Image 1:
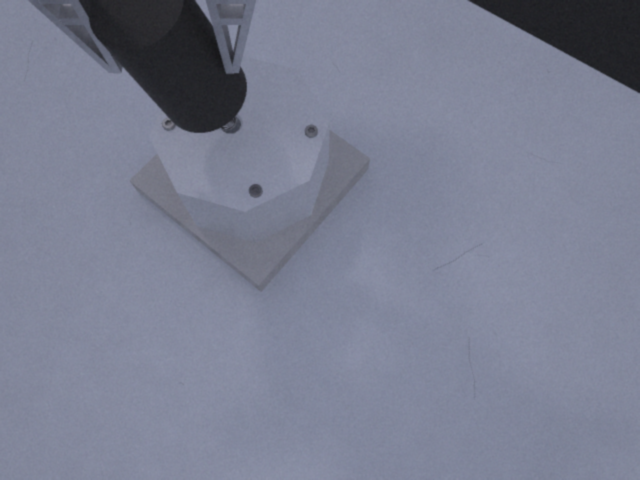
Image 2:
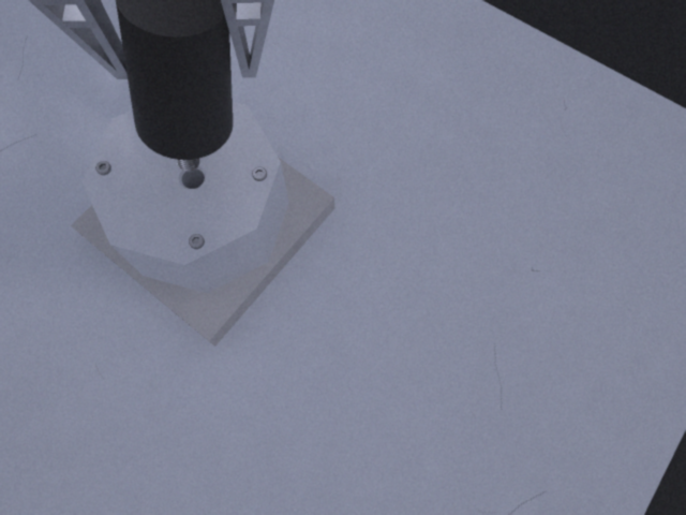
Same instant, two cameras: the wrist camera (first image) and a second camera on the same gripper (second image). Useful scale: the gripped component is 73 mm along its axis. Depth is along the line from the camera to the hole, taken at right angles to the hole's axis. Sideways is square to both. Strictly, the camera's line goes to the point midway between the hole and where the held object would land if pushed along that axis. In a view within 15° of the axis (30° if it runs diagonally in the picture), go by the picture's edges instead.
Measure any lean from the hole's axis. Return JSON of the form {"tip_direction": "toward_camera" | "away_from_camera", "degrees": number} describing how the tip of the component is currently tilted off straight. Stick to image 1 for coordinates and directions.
{"tip_direction": "away_from_camera", "degrees": 3}
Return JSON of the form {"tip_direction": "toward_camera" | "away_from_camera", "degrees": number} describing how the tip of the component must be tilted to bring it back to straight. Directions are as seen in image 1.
{"tip_direction": "toward_camera", "degrees": 3}
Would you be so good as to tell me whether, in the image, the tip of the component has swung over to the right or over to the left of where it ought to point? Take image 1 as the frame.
It has swung 12° over to the right.
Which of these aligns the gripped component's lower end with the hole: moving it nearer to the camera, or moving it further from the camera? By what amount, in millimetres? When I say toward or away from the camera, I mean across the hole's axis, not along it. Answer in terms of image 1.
Further, 2.7 mm
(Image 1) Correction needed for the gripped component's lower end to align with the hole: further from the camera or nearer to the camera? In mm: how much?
Further, 2.7 mm
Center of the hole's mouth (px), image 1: [230, 123]
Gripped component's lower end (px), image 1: [227, 121]
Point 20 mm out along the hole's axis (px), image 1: [222, 94]
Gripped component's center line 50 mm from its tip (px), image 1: [172, 51]
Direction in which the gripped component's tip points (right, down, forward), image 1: [0.18, 0.22, 0.96]
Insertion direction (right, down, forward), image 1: [0.00, 0.34, 0.94]
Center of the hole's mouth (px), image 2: [192, 177]
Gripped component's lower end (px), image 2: [188, 162]
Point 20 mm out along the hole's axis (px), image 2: [178, 150]
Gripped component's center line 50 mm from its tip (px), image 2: [179, 61]
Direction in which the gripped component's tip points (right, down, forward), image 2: [-0.18, 0.43, 0.88]
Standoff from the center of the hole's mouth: 6.0 mm
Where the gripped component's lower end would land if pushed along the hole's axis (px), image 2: [192, 170]
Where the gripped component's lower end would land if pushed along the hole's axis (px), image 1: [230, 129]
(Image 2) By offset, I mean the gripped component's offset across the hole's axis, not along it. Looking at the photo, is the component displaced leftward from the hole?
No
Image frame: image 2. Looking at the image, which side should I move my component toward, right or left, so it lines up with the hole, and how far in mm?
Left, 1.2 mm
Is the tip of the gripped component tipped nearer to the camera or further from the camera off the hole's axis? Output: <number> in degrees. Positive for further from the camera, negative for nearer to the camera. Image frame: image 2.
-1
